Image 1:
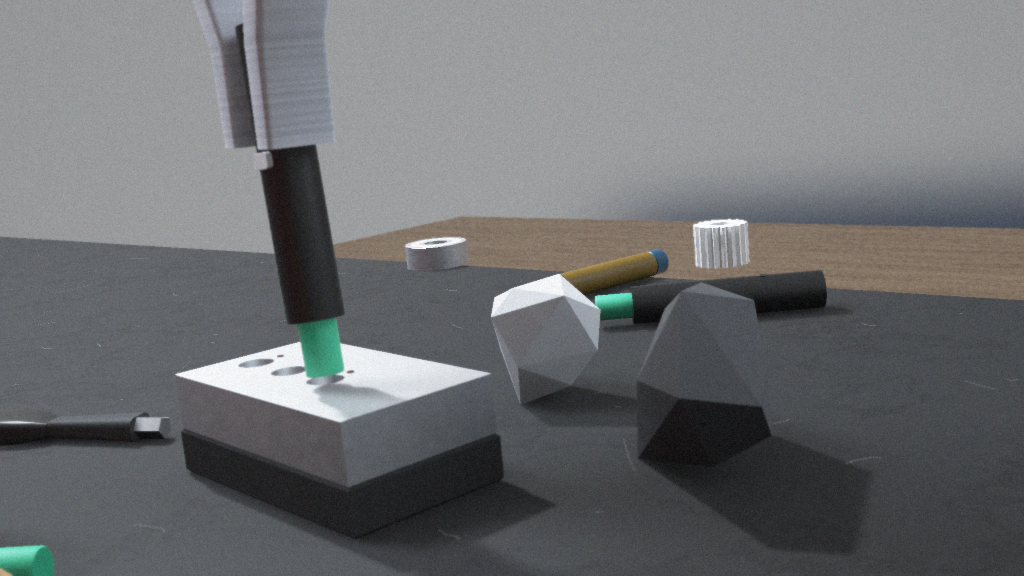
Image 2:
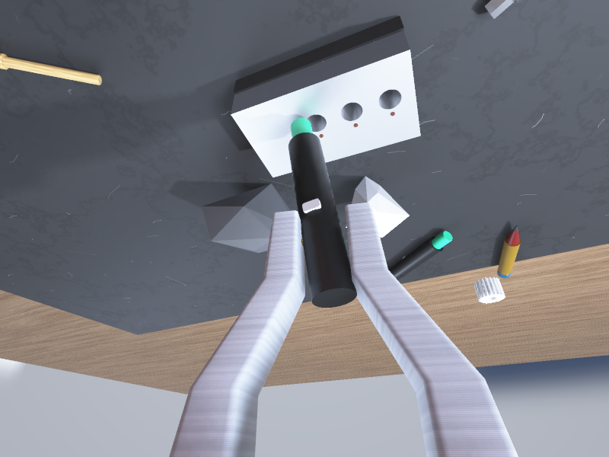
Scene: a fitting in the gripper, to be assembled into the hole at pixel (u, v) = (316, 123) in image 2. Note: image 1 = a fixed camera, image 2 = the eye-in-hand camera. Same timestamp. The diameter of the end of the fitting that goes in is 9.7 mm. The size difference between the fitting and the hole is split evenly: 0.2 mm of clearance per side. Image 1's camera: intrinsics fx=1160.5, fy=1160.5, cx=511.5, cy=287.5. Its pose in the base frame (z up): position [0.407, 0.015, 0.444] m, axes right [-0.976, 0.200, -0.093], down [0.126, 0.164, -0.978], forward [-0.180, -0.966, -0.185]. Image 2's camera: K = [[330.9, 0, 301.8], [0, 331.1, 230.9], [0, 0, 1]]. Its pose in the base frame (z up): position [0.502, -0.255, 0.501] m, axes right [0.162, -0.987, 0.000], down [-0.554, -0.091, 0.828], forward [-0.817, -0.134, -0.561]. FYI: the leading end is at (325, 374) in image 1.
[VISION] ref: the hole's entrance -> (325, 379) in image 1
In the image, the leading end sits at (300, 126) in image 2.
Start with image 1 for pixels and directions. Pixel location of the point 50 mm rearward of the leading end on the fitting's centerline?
(291, 174)
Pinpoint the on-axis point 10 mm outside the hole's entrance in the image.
(320, 341)
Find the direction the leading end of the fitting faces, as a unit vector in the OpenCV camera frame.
[0.16, 0.98, 0.08]
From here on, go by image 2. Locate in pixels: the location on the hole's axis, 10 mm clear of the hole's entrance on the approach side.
(316, 137)
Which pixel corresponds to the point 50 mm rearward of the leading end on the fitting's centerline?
(316, 208)
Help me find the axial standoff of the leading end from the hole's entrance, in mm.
3.3 mm
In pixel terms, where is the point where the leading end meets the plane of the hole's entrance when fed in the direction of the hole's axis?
(300, 121)
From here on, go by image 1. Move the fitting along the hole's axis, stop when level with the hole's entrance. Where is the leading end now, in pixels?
(327, 386)
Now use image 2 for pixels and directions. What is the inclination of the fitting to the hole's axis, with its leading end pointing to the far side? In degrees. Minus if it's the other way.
1
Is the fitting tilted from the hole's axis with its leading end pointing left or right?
left
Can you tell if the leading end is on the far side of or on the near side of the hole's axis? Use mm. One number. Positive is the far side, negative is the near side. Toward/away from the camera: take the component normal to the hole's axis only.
-1.2
